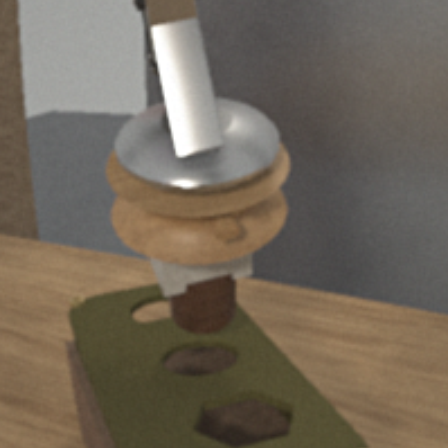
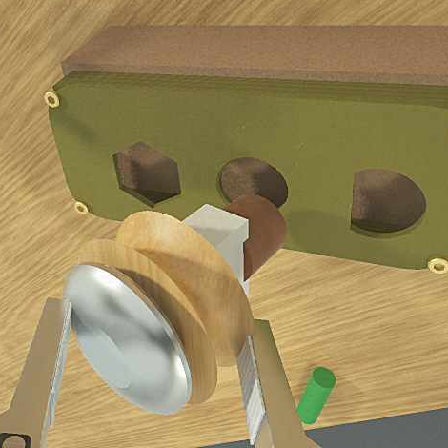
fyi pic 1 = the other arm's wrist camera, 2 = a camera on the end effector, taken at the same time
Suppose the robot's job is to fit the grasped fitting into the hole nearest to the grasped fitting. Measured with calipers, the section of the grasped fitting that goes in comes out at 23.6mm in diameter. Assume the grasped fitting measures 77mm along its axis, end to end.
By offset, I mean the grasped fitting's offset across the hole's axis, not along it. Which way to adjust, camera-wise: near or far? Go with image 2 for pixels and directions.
Near.
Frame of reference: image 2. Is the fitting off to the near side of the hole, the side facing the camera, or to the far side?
far
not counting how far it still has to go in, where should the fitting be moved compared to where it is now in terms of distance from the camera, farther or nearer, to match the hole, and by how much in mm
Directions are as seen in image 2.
nearer, 1.8 mm
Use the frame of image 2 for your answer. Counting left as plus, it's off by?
-7.1 mm
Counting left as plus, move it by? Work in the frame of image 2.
7.1 mm
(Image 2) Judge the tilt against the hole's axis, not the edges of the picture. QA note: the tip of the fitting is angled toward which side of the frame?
Right
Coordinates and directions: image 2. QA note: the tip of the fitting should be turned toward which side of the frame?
Left
